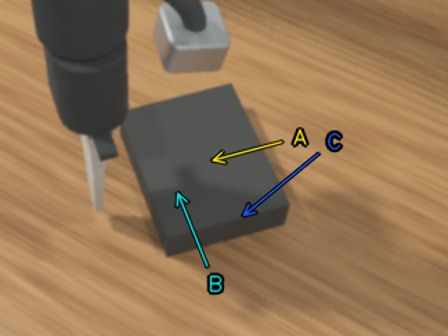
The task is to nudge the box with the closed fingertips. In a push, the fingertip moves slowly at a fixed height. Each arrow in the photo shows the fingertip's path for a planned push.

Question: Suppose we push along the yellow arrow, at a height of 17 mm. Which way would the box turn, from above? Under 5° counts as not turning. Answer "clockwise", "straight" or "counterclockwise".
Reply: straight
